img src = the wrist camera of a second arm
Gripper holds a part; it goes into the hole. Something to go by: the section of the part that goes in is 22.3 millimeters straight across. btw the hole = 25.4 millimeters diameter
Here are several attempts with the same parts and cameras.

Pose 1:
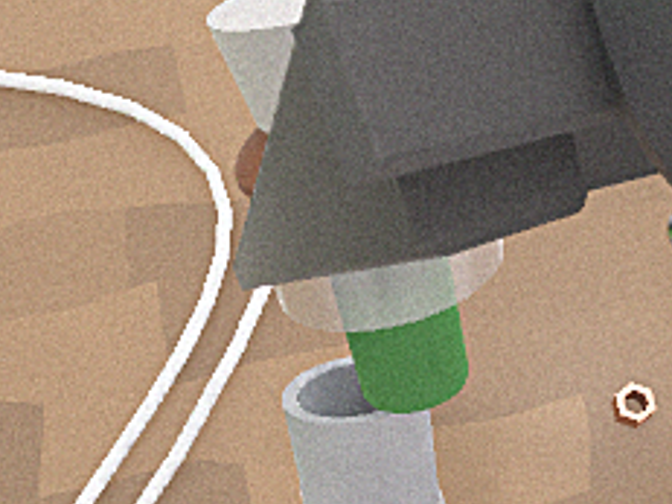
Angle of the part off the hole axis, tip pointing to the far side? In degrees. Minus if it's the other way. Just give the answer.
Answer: 5
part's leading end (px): (416, 382)
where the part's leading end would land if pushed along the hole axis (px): (418, 406)

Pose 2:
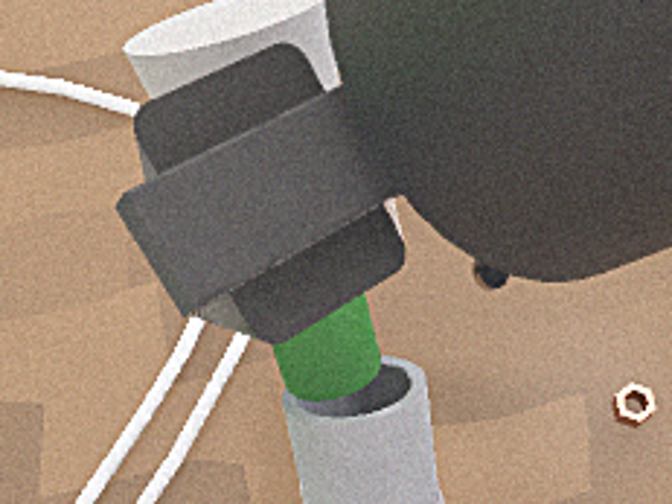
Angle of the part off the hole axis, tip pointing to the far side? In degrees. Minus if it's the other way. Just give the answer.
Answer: 3
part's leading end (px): (333, 374)
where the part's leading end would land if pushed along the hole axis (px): (334, 380)

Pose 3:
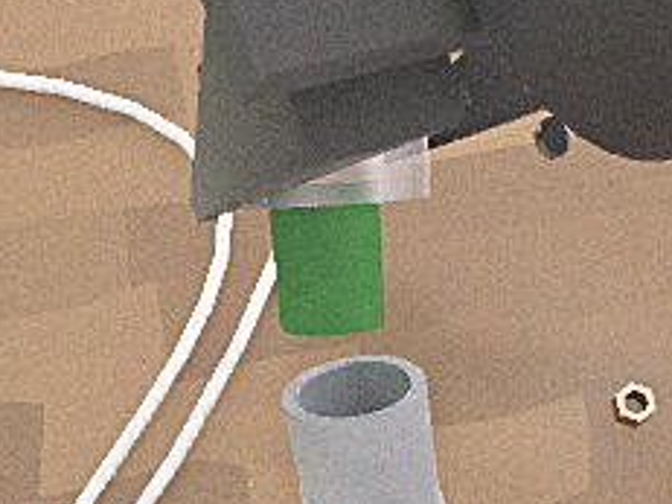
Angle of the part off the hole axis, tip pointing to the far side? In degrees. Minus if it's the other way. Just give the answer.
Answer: -13
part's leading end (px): (333, 326)
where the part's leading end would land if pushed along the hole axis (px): (343, 384)

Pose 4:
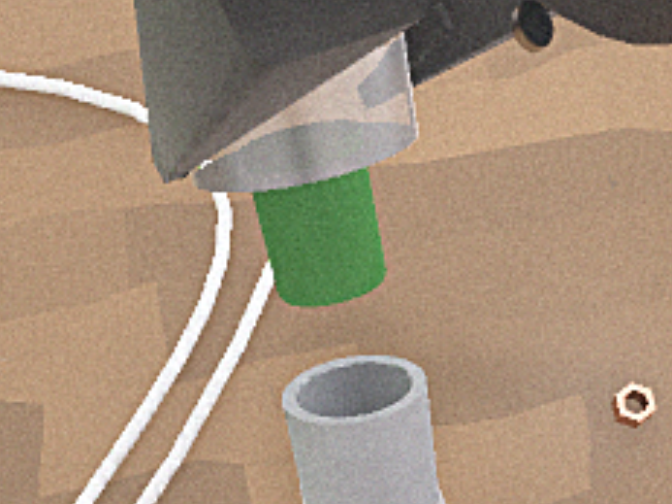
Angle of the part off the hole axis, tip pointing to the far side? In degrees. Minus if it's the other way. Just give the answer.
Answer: -1
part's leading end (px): (332, 285)
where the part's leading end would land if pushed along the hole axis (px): (351, 393)
